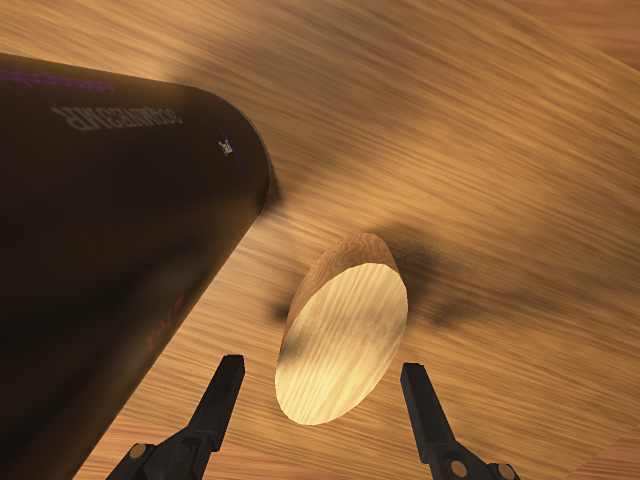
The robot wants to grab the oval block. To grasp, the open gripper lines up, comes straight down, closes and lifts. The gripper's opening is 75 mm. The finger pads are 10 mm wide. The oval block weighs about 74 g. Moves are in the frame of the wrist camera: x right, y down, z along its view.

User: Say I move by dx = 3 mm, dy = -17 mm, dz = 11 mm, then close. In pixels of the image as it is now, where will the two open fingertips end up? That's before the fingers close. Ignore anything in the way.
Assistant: [255, 322] and [400, 328]

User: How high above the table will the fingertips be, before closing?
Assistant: 12 mm

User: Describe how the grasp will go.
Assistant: It's held firmly, and lifts cleanly.

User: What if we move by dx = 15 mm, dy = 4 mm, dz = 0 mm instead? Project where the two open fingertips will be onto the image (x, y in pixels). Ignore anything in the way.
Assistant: [275, 372] and [432, 380]

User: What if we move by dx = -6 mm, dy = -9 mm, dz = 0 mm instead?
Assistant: [232, 345] and [389, 352]

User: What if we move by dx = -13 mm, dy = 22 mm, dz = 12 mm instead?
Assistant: [226, 395] and [370, 403]

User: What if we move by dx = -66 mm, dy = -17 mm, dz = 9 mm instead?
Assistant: [121, 323] and [266, 330]
